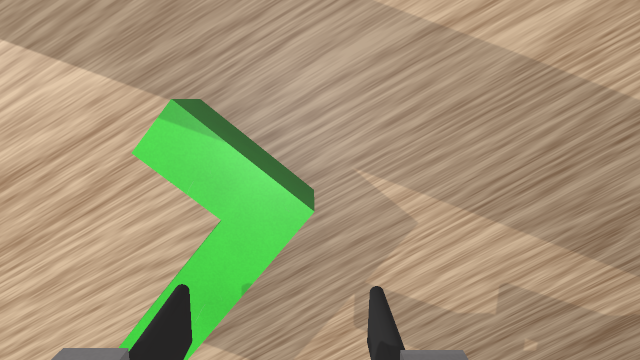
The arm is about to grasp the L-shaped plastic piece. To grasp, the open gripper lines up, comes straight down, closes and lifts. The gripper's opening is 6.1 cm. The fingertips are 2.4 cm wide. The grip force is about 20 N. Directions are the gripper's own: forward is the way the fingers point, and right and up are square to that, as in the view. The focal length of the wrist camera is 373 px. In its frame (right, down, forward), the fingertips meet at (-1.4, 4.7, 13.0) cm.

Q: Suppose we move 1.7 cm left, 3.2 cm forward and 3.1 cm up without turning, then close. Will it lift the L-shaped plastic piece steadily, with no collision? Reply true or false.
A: true
